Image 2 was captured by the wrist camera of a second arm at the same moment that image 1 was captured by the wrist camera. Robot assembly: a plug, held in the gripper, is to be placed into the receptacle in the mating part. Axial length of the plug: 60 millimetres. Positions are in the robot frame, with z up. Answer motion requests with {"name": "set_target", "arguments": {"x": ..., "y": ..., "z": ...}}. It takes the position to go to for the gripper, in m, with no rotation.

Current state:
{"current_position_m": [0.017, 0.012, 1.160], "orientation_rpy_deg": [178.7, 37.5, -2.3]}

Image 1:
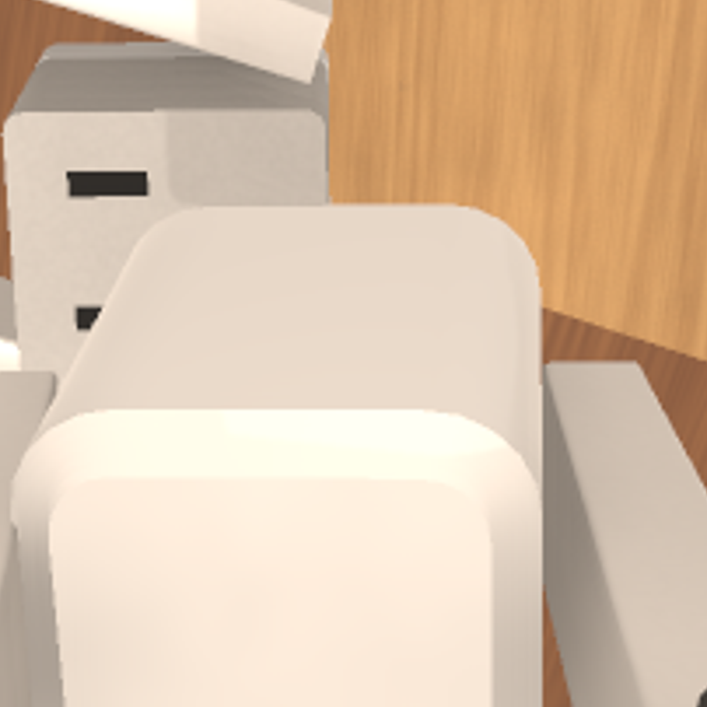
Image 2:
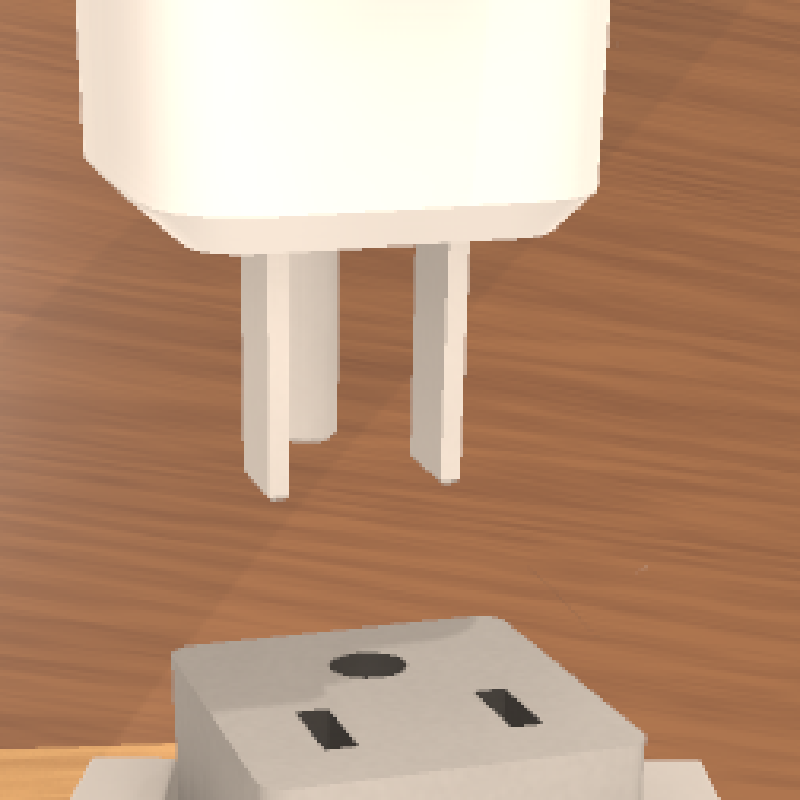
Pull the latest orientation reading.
[178.7, 37.5, -2.3]
